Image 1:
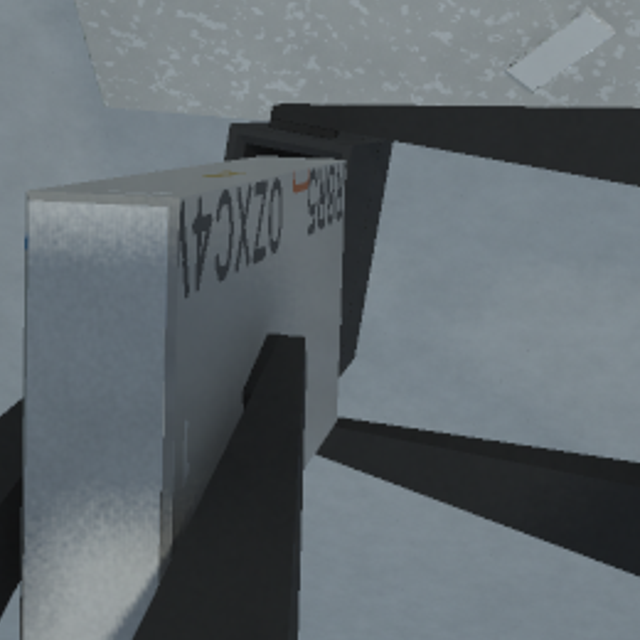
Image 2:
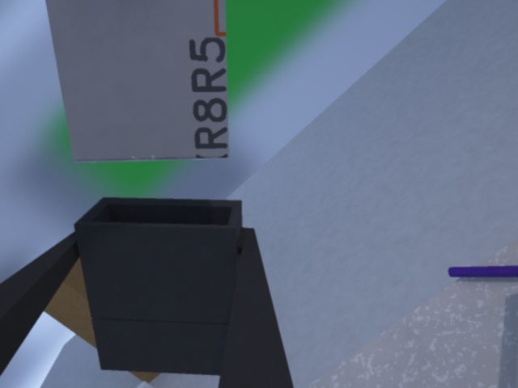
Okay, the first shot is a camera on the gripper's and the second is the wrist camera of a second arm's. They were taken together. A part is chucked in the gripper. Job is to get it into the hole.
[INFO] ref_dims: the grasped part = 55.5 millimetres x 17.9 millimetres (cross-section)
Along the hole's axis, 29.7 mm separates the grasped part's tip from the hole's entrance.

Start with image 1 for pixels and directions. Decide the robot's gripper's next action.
Roll the part 8.0° clockwise, as seen from its back end. Move the part 13.9 mm left. Then guide it straight in.
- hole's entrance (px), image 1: (267, 274)
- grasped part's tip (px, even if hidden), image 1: (300, 288)
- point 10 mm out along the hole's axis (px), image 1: (257, 279)
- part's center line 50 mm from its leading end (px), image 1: (243, 329)
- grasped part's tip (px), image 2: (156, 154)
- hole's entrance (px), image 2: (163, 210)
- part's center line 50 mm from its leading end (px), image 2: (142, 11)
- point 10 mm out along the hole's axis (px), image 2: (161, 189)
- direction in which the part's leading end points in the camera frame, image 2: [0.00, 0.93, 0.38]
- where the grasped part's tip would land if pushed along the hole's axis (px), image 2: (162, 224)
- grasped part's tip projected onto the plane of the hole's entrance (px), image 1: (325, 270)
